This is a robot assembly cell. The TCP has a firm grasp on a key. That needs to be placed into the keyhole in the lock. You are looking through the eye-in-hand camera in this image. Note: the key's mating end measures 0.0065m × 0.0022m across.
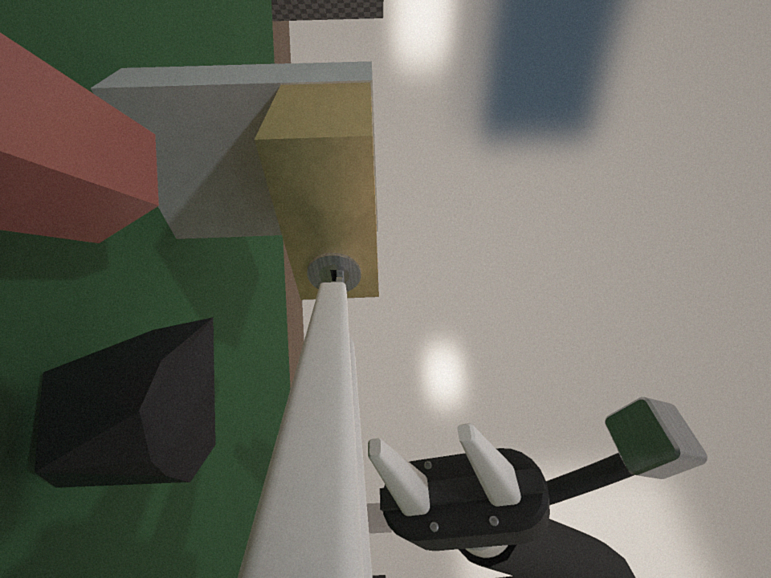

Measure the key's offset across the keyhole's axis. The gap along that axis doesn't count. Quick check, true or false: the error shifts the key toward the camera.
True
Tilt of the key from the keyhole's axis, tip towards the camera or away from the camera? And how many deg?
Away, 1 degree
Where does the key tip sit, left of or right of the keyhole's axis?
Right
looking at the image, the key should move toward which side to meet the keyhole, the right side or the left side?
the left side
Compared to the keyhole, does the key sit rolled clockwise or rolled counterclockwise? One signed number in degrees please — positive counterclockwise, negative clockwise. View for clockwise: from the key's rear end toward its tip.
0
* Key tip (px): (340, 271)
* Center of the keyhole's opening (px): (334, 275)
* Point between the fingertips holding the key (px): (339, 317)
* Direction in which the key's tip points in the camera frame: [-0.04, -0.72, 0.70]
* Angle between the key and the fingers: 2 degrees
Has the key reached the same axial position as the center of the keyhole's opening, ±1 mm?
Yes
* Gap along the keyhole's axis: 0.2 mm
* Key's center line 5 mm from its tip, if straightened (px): (340, 280)
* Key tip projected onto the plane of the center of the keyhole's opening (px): (340, 271)
